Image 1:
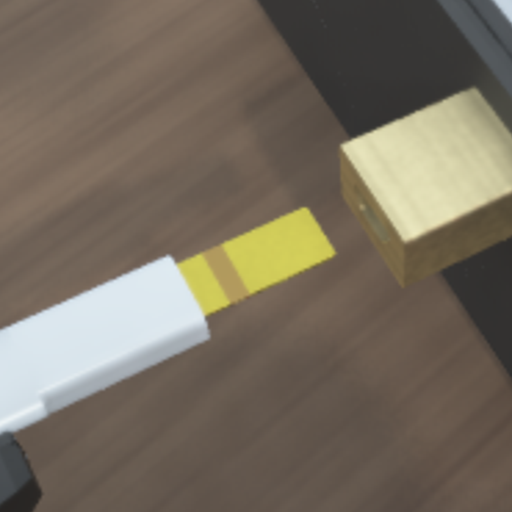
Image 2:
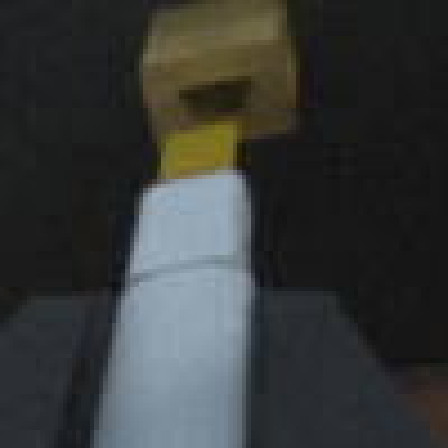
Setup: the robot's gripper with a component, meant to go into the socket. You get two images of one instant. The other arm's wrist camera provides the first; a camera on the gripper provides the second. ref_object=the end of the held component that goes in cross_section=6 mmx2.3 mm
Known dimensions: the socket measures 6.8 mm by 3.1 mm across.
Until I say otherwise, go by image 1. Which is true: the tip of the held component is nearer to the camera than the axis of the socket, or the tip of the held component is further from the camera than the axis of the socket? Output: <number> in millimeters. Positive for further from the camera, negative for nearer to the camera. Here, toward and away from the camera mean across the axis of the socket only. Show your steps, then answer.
Image 1: tip at (321, 236), socket at (371, 217)
Image 2: tip at (204, 140), socket at (218, 98)
Let g be the gap along the axis, d the offset away from image 1's camera, and s the offset downward in image 1
s ≈ -0.3 mm
In image 1 it looks 4.9 mm out along the axis: 0.97 g + 0.25 d = 4.9
In image 2 it looks 3.5 mm out along the axis: 0.36 g + 0.91 d + 0.21 s = 3.5
Solving: g = 4.5 mm, d = 2.1 mm
=> 2.1

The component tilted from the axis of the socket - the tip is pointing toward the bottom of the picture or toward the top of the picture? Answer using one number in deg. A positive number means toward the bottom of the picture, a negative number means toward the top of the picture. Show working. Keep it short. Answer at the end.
Tip at (321, 236)
20 mm back along its center line: (117, 329)
If it were straight, that would be at (117, 330)
The difference has a component of 0.5 px toward the top of the picture
At about 11.48 px/mm, that's 0.5 / 11.48 = 0.0 mm
Its back end leans asin(0.0 / 20) = 0° that way
=> 0

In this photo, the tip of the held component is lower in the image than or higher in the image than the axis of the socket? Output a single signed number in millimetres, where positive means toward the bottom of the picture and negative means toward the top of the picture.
-0.3
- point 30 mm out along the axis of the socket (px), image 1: (59, 361)
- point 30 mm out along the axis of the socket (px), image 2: (203, 252)
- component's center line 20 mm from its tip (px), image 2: (192, 243)
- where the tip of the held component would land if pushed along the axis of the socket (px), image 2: (206, 120)
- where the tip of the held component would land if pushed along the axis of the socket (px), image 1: (364, 216)

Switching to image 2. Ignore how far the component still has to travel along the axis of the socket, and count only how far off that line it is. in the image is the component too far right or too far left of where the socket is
too far left
